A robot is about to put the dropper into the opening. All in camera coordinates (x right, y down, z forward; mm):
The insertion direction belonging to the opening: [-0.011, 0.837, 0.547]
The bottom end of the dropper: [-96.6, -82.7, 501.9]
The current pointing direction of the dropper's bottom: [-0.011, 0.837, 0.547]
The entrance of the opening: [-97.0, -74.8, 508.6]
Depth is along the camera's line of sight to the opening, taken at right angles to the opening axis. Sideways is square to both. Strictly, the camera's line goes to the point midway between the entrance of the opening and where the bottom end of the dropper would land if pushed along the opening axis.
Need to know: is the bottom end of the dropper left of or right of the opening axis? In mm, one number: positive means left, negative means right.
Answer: 0.0

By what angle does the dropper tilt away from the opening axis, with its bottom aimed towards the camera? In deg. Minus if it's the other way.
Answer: 0.0

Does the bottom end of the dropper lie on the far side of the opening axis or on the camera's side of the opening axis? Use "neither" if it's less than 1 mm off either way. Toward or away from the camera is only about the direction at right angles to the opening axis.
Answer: camera's side
